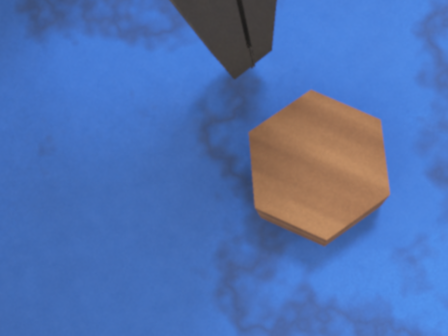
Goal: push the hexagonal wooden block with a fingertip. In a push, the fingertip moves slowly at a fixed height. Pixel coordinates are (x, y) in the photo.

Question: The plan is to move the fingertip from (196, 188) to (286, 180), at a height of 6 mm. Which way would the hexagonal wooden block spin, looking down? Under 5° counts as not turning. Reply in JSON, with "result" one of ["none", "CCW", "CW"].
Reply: {"result": "none"}
